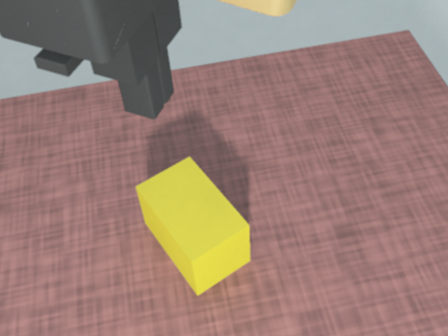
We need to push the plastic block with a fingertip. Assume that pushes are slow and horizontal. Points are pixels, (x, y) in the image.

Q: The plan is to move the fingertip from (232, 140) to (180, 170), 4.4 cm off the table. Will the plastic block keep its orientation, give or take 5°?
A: No.
